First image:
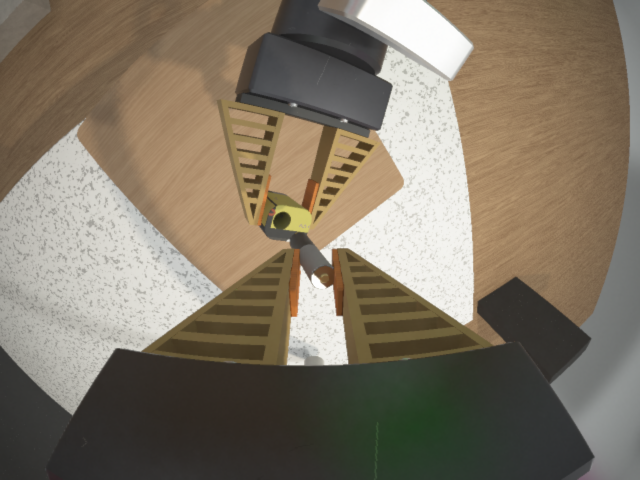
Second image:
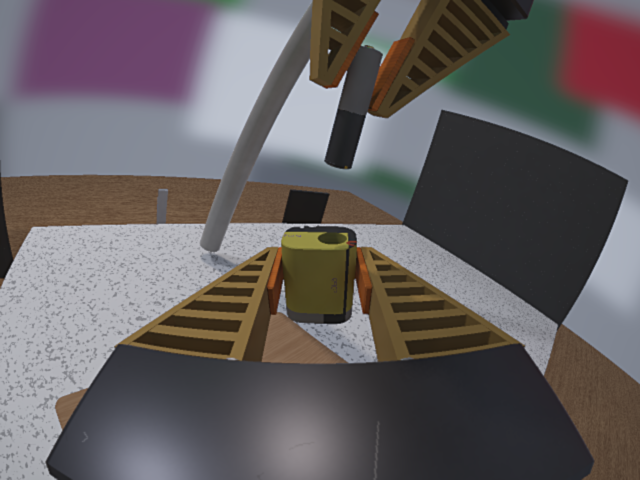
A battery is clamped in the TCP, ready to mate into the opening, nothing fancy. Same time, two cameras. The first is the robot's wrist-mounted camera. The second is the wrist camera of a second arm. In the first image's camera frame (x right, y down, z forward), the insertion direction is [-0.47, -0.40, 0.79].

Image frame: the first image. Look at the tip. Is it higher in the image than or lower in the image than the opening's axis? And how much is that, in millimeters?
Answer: lower, 0.2 mm
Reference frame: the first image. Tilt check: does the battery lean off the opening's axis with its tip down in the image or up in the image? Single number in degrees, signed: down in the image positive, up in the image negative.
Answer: 8
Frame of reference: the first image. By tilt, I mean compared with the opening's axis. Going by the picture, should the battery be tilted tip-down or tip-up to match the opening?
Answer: tip-up
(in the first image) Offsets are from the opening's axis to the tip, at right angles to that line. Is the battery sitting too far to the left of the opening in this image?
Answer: Yes
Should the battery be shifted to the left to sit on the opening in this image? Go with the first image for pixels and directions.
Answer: No
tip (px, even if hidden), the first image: (299, 241)
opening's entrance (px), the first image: (282, 220)
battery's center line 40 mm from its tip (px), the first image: (320, 273)
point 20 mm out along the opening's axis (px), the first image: (295, 233)
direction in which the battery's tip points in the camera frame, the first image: [-0.28, -0.31, 0.91]
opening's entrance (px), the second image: (332, 238)
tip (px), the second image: (337, 165)
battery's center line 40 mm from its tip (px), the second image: (365, 60)
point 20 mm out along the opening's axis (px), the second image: (333, 189)
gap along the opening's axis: 29.3 mm
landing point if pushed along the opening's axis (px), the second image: (336, 237)
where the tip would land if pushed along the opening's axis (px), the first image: (279, 221)
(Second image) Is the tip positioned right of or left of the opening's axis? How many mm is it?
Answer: right, 1.6 mm
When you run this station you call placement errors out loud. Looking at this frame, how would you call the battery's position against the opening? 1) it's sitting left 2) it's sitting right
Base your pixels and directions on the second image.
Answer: 2
